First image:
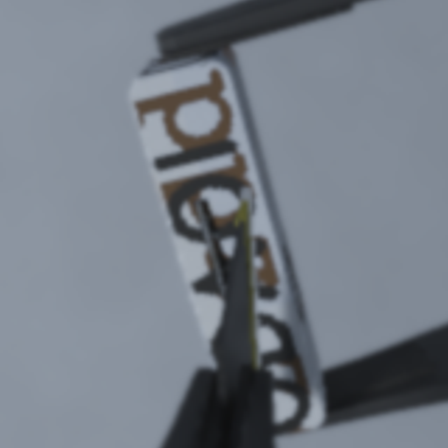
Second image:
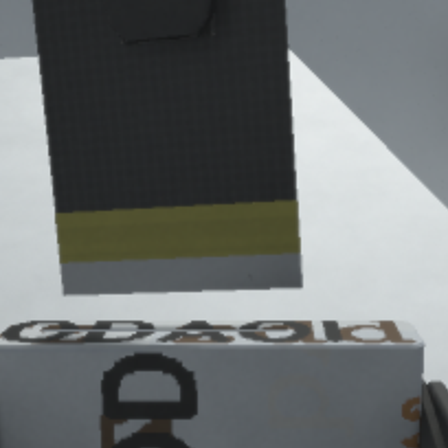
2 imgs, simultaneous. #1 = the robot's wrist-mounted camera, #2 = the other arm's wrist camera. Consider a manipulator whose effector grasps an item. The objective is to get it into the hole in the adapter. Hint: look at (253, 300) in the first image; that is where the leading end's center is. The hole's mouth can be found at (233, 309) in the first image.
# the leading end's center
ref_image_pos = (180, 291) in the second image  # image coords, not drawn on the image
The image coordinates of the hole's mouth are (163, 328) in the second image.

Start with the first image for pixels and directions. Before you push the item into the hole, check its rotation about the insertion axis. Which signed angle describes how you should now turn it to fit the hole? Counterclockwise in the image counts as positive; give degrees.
+12°
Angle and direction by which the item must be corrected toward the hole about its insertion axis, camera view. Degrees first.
12° counterclockwise
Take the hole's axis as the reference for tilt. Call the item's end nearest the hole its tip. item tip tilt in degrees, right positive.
2
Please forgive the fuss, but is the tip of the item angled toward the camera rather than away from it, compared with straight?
Yes
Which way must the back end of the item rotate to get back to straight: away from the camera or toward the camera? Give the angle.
Toward the camera, 5°
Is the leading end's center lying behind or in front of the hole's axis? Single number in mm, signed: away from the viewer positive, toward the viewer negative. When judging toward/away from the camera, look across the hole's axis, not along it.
-3.5
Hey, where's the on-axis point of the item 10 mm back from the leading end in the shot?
(248, 338)
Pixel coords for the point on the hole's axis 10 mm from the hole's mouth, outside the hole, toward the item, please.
(231, 339)
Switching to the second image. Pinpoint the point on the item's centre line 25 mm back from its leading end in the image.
(161, 74)
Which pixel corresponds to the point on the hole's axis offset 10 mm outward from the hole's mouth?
(161, 248)
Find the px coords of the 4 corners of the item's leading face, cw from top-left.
(64, 295), (68, 294), (301, 286), (299, 288)
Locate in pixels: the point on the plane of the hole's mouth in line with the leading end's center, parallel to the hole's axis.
(181, 335)
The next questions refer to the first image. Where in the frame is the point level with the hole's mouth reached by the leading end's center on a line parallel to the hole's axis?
(253, 285)
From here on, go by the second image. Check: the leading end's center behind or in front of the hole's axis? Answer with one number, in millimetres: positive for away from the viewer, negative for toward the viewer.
-3.6
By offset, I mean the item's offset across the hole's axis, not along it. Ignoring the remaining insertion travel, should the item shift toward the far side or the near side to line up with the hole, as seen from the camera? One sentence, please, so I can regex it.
It should shift toward the far side.
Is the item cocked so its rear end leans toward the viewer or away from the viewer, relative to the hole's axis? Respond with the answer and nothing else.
away
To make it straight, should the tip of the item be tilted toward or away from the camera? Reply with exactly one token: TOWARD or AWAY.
AWAY
